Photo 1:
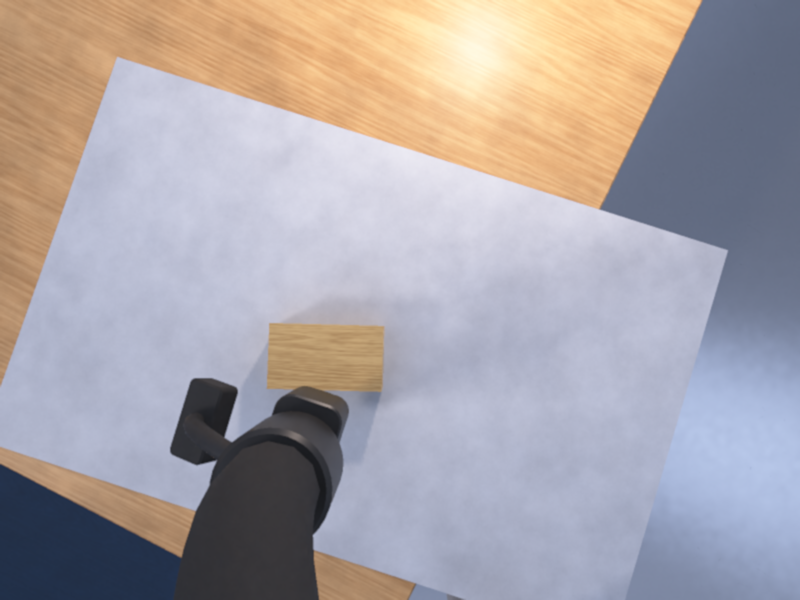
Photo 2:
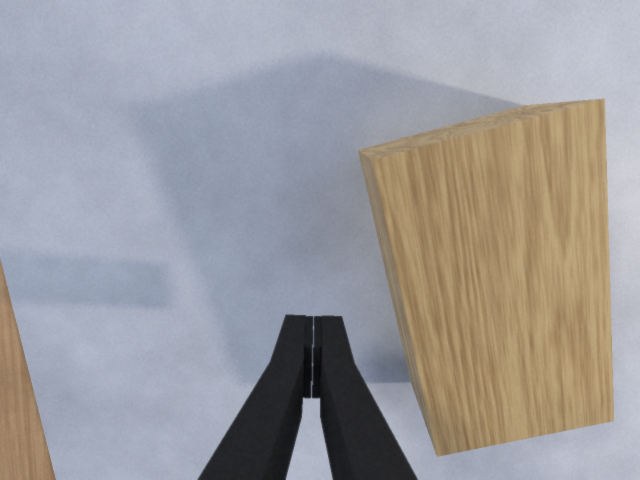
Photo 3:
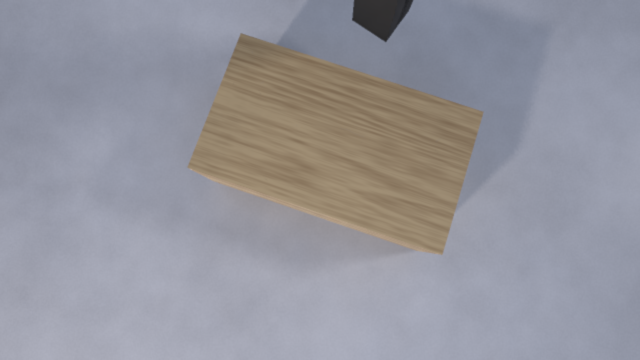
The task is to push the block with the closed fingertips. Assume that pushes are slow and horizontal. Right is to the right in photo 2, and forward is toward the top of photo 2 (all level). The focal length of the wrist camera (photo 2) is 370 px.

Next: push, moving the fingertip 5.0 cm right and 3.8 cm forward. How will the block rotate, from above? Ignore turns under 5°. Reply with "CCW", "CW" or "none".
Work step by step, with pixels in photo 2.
The push goes from [313, 339] to [470, 233].
In photo 2, it goes mostly right.
The center of mass is at [480, 280]. Projected to the push's height, it's at [498, 296].
The push's line passes above the center of mass.
Pushing right, above the center of mass, turns it clockwise.
Answer: CW
